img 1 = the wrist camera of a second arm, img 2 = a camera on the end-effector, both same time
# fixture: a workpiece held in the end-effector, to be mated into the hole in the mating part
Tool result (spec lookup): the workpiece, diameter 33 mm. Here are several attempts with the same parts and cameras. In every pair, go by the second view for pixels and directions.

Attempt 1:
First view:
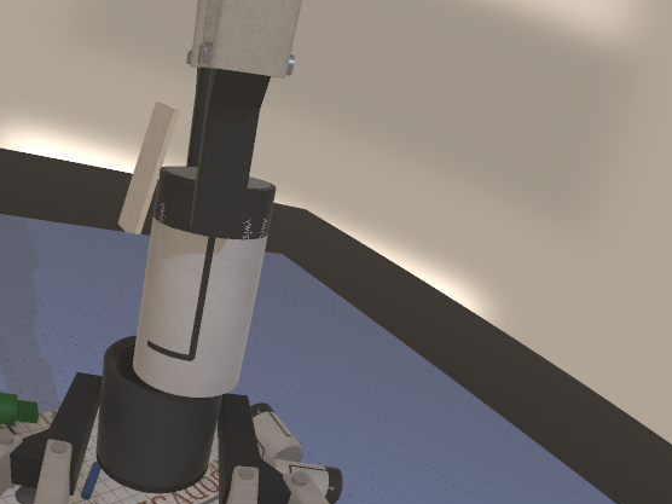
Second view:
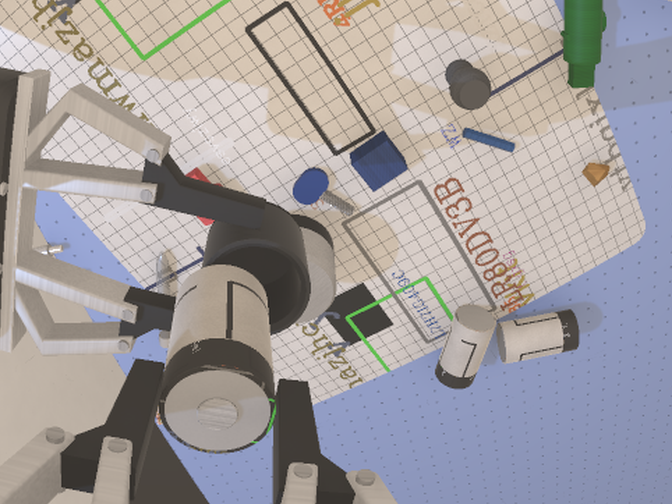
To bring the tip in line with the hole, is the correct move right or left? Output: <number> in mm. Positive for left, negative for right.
-12
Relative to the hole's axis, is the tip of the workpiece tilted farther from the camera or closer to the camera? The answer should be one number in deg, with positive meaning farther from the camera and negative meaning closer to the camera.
-1
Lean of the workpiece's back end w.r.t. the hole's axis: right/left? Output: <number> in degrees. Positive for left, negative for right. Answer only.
-2
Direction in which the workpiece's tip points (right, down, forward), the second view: [0.01, -0.32, 0.95]
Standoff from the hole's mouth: 3 mm

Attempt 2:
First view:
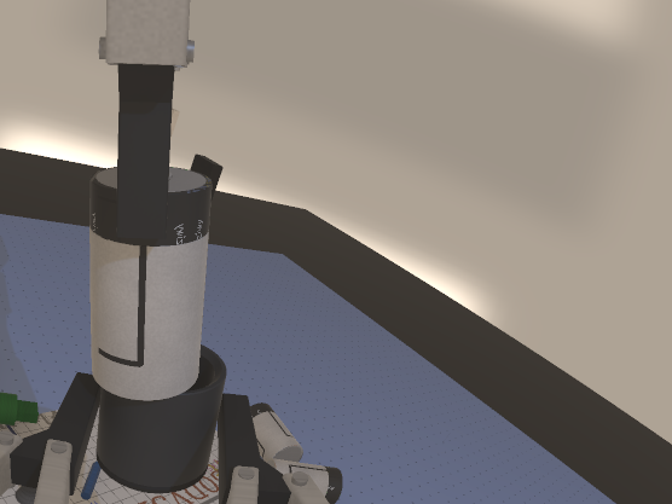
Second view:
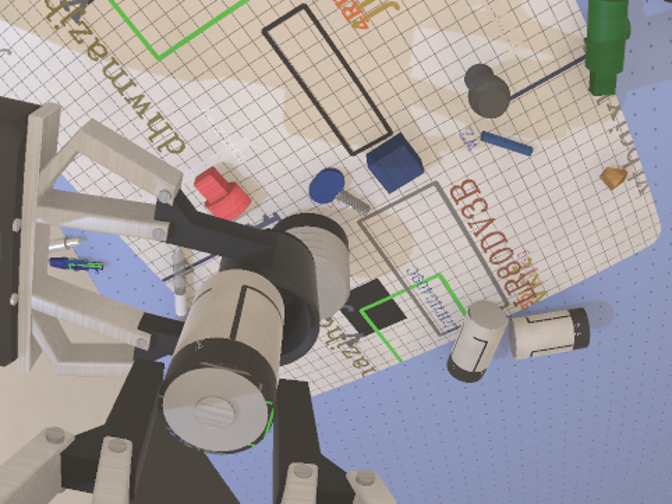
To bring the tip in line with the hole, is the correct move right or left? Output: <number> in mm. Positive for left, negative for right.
-10
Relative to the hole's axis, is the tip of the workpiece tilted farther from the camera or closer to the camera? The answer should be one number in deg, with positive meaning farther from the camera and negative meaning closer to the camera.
+5
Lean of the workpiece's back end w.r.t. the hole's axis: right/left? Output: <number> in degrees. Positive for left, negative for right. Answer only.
+3
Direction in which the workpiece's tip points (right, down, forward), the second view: [0.12, -0.28, 0.95]
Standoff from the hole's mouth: 2 mm

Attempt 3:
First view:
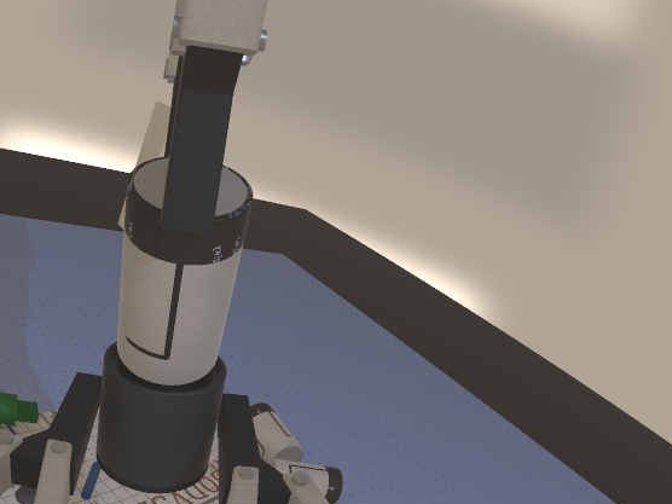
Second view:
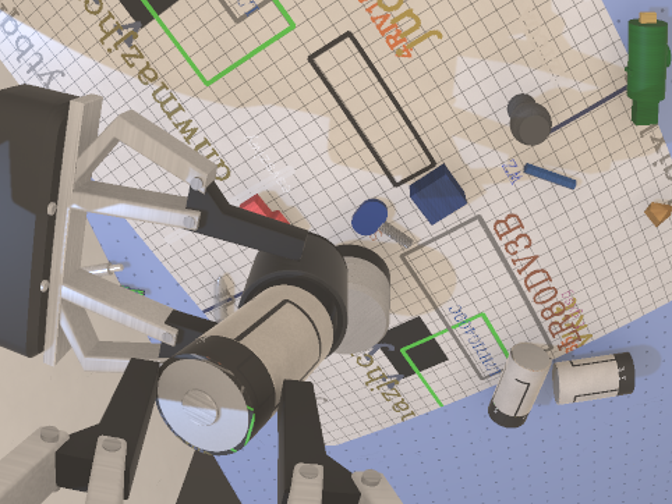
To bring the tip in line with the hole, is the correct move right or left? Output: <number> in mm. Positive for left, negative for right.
0
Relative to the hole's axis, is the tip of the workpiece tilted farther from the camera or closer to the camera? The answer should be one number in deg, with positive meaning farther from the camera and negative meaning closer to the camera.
+2
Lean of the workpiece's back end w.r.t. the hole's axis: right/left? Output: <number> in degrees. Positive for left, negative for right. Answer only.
+19
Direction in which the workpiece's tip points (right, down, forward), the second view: [0.48, -0.17, 0.86]
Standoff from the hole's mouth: 5 mm

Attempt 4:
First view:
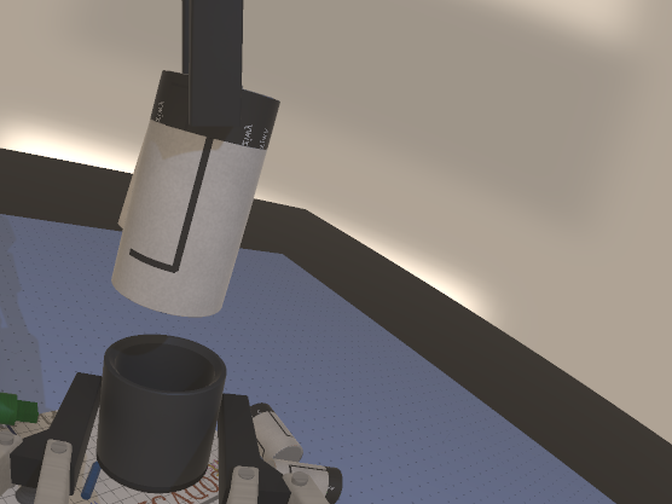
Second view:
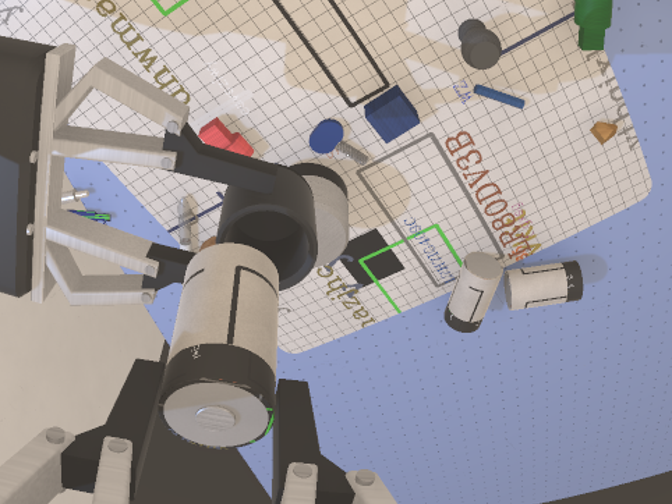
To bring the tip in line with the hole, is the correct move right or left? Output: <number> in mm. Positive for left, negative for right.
-12
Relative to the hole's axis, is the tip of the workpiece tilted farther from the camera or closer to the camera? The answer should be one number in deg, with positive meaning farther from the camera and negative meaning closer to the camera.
-7
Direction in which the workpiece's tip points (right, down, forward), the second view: [0.08, -0.51, 0.86]
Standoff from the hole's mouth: 29 mm

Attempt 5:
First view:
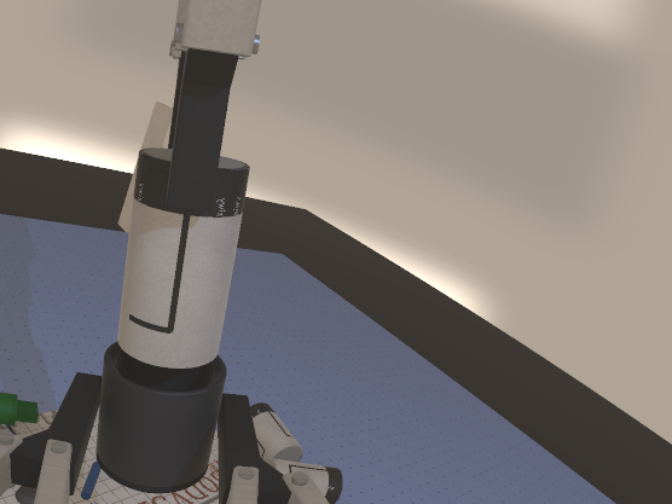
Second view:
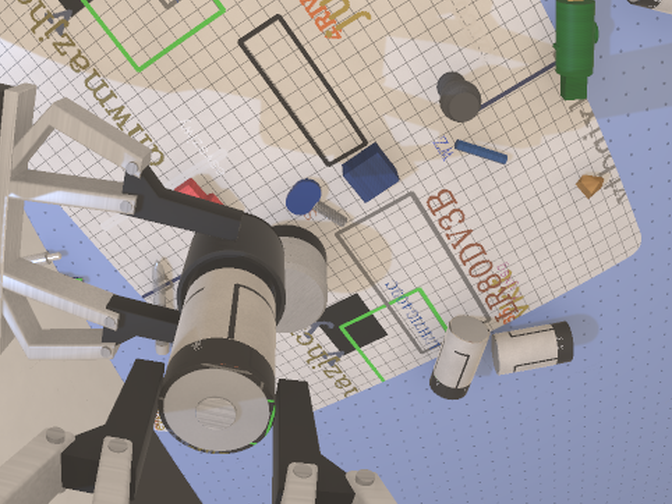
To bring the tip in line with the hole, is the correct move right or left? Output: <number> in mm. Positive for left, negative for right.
0
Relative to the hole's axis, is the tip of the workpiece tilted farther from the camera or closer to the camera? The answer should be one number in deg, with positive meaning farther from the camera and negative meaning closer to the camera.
0
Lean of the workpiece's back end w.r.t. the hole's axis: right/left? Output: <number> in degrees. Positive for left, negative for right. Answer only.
0
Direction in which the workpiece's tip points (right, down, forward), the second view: [0.06, -0.29, 0.95]
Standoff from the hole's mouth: 6 mm

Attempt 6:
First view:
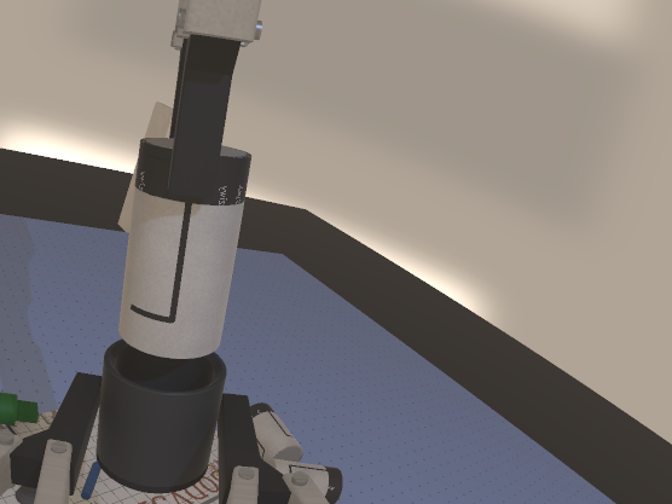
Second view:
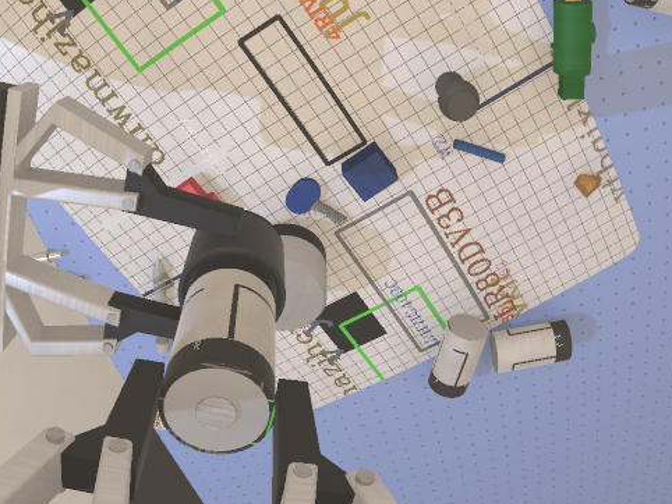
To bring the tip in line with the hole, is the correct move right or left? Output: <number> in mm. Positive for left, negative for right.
0
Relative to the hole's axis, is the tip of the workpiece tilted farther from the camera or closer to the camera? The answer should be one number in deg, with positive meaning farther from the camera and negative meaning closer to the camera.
0
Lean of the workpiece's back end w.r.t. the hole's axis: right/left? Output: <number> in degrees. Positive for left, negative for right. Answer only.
0
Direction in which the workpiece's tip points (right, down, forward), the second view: [0.06, -0.29, 0.96]
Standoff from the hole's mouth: 10 mm
